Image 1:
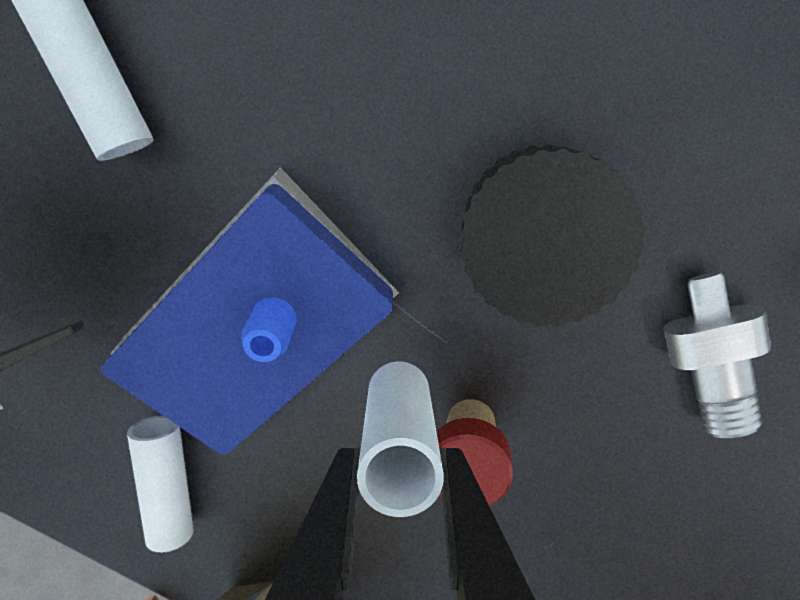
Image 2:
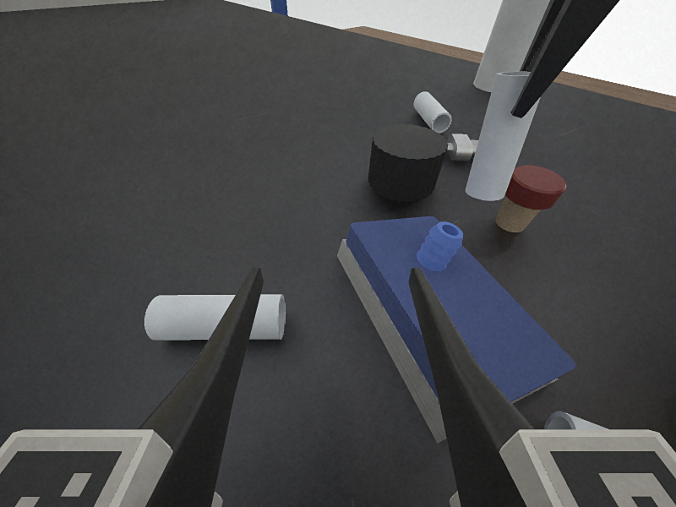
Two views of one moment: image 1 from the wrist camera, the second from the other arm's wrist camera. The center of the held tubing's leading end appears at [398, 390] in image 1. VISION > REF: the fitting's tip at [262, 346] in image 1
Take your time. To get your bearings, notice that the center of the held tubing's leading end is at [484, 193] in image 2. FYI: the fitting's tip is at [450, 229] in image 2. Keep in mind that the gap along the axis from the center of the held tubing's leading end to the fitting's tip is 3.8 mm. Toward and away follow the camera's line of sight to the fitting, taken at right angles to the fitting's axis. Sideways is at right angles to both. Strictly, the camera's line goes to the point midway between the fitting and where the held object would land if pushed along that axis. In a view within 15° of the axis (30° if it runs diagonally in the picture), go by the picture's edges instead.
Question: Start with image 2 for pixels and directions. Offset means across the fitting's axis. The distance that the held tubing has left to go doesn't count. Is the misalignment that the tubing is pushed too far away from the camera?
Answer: Yes
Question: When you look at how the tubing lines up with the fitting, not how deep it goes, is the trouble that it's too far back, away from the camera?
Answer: Yes
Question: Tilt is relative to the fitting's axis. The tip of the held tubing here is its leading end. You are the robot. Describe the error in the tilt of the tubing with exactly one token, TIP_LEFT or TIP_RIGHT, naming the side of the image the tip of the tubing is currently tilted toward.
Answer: TIP_RIGHT
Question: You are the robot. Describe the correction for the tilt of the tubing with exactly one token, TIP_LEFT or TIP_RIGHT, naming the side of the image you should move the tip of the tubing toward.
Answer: TIP_LEFT
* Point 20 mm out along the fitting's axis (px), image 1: [245, 384]
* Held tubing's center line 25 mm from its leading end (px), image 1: [399, 423]
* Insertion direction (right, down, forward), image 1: [0.00, -0.45, 0.89]
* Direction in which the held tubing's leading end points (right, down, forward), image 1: [-0.01, -0.20, 0.98]
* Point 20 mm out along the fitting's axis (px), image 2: [475, 190]
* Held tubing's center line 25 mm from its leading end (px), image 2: [499, 144]
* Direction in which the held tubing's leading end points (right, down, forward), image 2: [0.04, 0.79, 0.61]
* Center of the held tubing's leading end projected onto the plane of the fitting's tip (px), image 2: [480, 199]
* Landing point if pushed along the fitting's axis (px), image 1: [398, 382]
